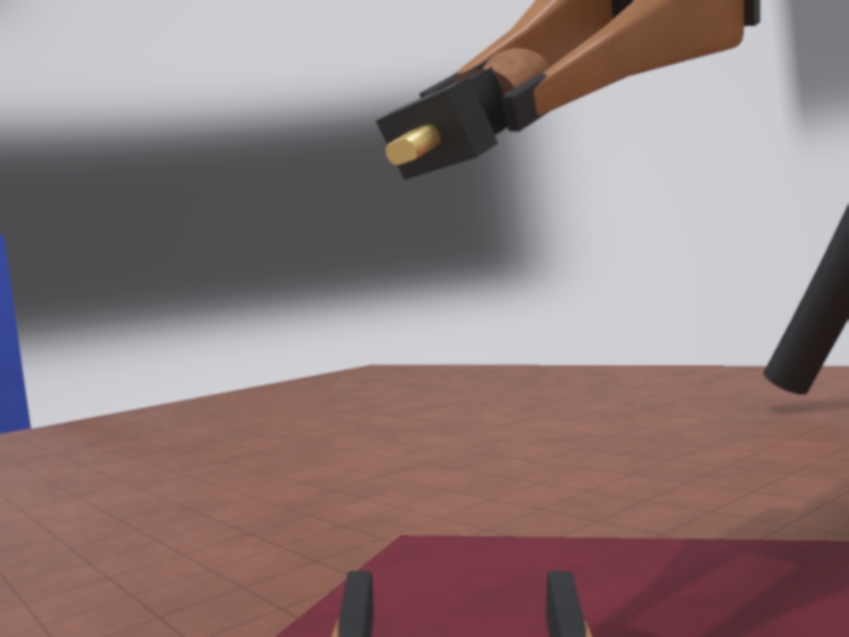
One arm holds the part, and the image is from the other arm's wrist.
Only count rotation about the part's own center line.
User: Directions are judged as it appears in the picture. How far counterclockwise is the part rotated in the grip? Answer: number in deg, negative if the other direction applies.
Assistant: +17.9

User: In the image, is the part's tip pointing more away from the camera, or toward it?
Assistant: toward

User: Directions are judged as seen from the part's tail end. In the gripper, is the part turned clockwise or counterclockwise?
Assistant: clockwise

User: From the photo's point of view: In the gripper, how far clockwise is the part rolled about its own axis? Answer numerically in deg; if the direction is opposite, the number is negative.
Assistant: -17.9

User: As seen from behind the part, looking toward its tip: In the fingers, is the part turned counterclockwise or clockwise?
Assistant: clockwise
